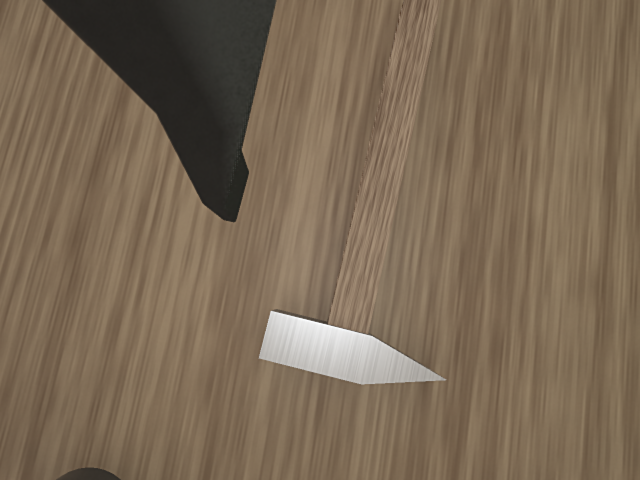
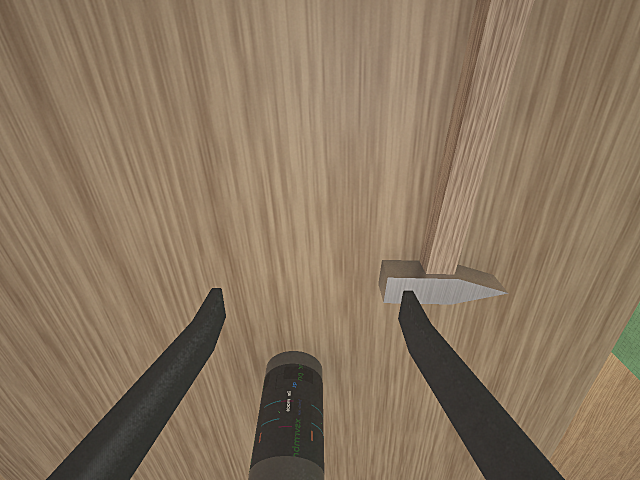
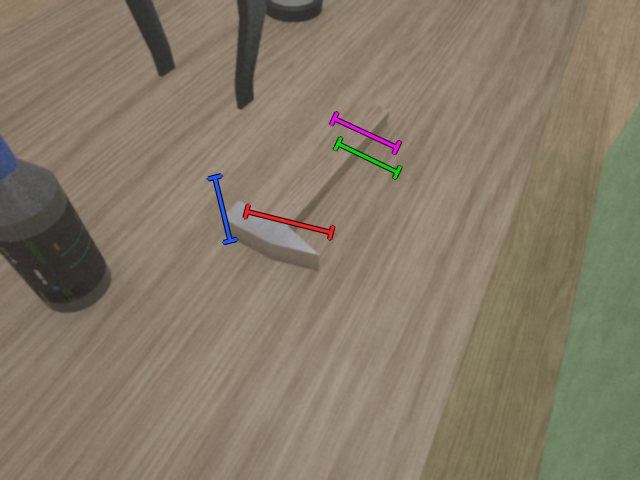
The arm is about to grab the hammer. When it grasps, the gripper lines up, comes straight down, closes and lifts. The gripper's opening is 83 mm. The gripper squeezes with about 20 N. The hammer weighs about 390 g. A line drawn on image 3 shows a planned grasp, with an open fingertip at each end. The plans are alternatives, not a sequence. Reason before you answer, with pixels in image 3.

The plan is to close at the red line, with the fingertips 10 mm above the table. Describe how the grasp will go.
Open fingertips: (246, 211) and (331, 232)
Way in: a finger hits the hammer at (236, 206).
Answer: A finger hits the hammer on the way in.

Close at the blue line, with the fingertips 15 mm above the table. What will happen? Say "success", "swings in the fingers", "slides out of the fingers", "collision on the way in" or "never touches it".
Open fingertips: (214, 177) and (230, 240)
Way in: clear.
The fingers overlap it by 9 mm from their tips.
They meet a corner or a slope.
That's too steep for friction to hold.
Answer: slides out of the fingers
